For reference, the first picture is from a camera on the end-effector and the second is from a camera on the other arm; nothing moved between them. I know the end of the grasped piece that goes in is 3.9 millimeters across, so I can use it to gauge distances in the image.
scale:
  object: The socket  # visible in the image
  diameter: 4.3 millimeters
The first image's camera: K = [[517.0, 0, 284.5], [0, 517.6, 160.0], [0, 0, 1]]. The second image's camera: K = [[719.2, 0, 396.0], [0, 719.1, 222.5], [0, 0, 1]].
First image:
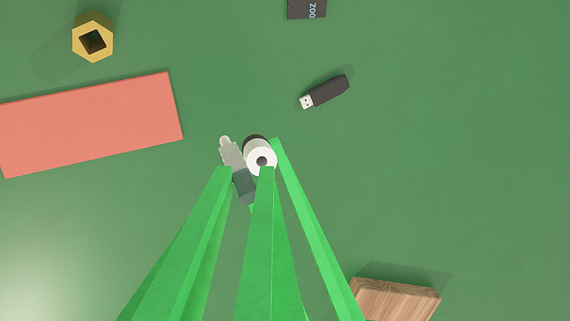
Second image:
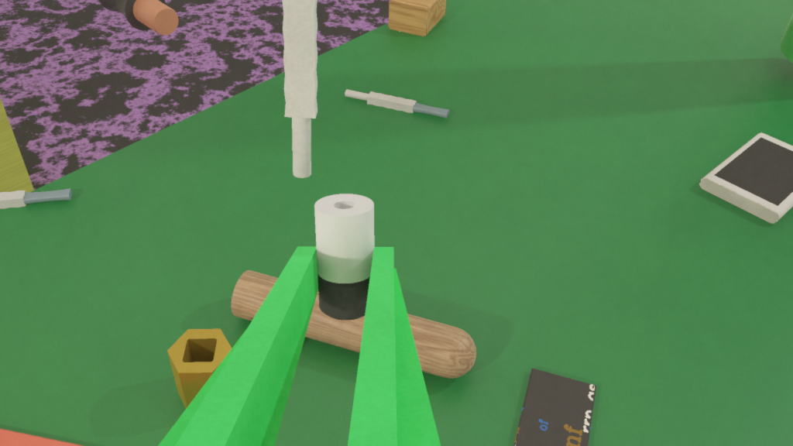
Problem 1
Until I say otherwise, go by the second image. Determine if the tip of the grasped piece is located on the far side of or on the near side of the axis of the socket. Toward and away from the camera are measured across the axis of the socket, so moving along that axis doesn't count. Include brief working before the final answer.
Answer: The second image: tip at (302, 174), socket at (344, 204)
The first image: tip at (224, 140), socket at (261, 161)
Let g be the gap along the axis, d the offset away from the second image's camera, and s the offset to the right in the second image
s ≈ -8.5 mm
In the second image it looks 6.8 mm out along the axis: 0.92 g + 0.38 d + 0.01 s = 6.8
In the first image it looks -13.0 mm out along the axis: 0.28 g - 0.96 d - 0.05 s = -13.0
Solving: g = 1.5 mm, d = 14.4 mm
Final answer: far side
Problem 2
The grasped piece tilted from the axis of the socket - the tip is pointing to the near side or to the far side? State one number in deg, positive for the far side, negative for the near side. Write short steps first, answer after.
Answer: Tip at (302, 174)
30 mm back along its center line: (300, 35)
If it were straight, that would be at (294, 33)
The difference has a component of 1.7 px to the near side
At about 0.83 px/mm, that's 1.7 / 0.83 = 2.0 mm
Its rear end leans asin(2.0 / 30) = 4° that way, so its tip points to the far side
Final answer: 4
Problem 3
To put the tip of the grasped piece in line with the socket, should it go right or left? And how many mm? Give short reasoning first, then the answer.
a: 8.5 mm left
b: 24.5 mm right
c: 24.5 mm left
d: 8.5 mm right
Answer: Tip at (302, 174), socket at (344, 204)
Gap along the axis ≈ 1.5 mm
Pushed straight in, it lands at (302, 181)
Its miss has a component of 40.8 px left
Scale that way ≈ 4.79 px/mm
Offset = 40.8 / 4.79 = 8.5 mm
Final answer: d
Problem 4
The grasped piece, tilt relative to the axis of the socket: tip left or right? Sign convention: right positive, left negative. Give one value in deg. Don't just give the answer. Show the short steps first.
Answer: Tip at (302, 174)
30 mm back along its center line: (300, 35)
If it were straight, that would be at (294, 33)
The difference has a component of 6.0 px right
At about 5.05 px/mm, that's 6.0 / 5.05 = 1.2 mm
Its rear end leans asin(1.2 / 30) = 2° that way, so its tip points left
Final answer: -2
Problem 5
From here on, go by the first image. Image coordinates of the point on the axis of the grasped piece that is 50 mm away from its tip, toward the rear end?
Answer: (245, 185)
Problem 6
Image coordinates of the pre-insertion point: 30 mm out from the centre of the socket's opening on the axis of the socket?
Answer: (272, 184)
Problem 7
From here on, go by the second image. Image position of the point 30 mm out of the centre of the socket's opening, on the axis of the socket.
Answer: (340, 54)
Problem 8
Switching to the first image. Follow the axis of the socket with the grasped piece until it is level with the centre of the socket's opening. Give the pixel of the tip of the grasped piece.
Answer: (224, 139)
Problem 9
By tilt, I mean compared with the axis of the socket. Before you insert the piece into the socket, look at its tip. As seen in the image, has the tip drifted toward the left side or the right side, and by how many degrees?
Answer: The left side, 4 degrees
